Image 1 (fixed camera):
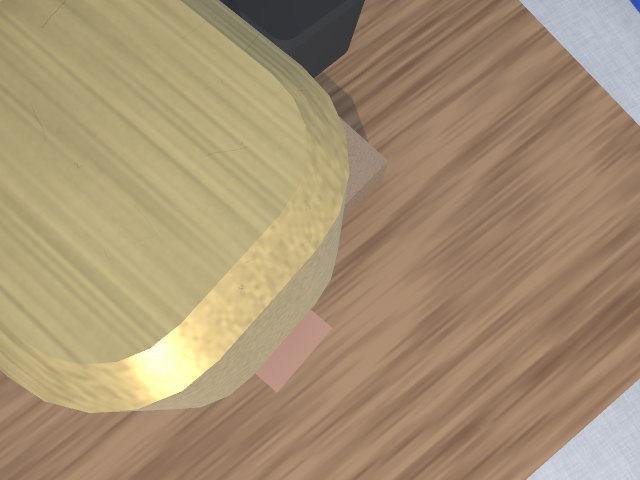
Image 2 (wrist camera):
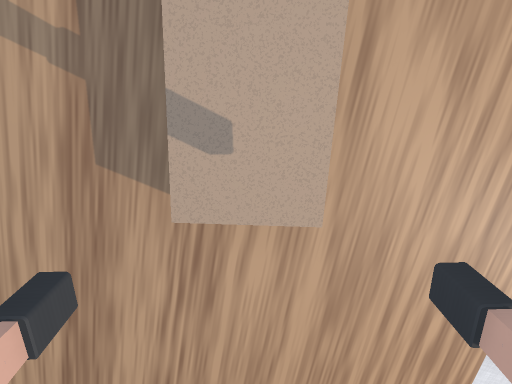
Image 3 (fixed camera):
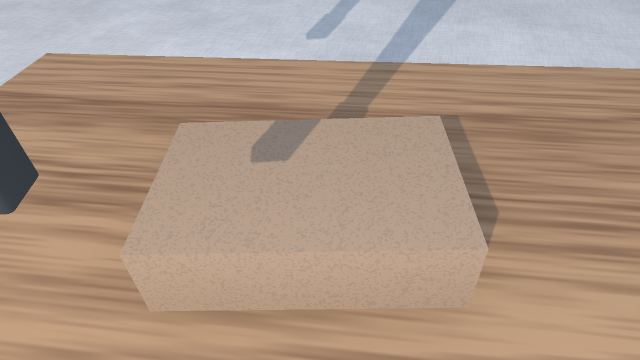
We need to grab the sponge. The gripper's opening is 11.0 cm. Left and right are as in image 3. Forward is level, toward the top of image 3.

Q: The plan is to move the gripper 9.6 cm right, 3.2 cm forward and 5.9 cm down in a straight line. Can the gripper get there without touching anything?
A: No.
